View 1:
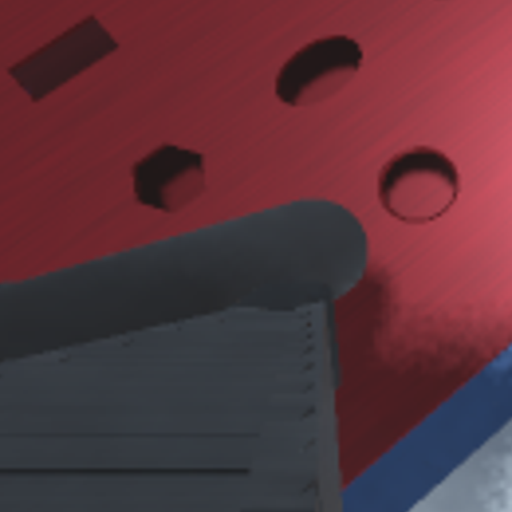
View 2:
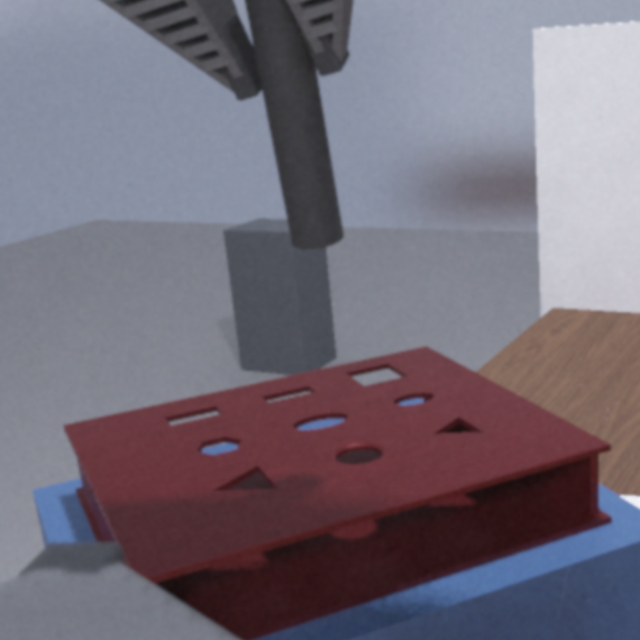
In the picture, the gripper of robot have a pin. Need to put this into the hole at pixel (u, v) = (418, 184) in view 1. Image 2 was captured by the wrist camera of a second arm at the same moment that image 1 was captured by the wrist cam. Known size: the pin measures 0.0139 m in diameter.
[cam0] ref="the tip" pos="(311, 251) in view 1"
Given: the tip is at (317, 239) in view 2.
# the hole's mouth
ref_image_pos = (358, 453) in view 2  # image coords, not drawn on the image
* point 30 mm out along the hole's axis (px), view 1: (386, 168)
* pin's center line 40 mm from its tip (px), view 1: (163, 322)
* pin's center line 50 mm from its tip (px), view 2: (282, 43)
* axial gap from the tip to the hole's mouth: 68 mm
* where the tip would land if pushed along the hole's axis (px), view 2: (341, 474)
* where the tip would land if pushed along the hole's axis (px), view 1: (412, 258)

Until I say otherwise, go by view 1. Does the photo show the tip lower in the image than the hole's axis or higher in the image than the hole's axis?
lower

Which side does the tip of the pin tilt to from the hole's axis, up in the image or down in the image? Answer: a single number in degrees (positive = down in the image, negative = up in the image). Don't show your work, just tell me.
-10
